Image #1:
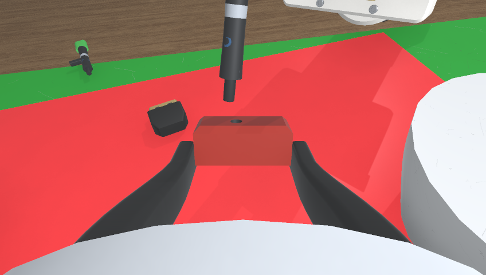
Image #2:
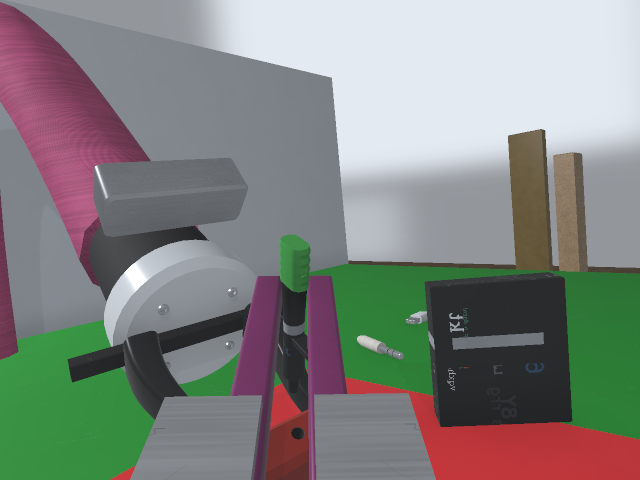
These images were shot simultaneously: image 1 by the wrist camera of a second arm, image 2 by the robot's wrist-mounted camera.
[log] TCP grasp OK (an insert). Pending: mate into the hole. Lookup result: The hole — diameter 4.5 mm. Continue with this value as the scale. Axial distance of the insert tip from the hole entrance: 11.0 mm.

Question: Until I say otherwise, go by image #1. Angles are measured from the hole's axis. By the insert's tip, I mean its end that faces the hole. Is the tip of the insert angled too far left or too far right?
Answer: Too far left
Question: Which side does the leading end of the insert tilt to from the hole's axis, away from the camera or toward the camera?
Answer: Away
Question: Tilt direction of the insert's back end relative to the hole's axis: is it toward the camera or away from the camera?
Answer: Toward
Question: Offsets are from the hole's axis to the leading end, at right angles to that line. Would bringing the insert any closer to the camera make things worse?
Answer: Yes
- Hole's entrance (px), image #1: [236, 121]
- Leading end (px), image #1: [228, 100]
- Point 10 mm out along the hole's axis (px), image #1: [236, 96]
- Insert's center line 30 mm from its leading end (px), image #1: [236, 8]
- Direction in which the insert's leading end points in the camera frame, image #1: [-0.10, 0.89, 0.43]
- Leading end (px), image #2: [293, 388]
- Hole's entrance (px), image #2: [298, 433]
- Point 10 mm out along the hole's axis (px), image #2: [302, 413]
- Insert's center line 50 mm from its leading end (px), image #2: [294, 268]
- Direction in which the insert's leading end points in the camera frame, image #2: [-0.04, 0.88, 0.47]
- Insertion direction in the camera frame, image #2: [-0.16, 0.87, 0.46]
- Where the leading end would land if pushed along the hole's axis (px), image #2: [289, 410]
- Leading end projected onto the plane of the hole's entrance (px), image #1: [229, 129]
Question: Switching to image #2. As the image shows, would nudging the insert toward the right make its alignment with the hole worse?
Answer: No
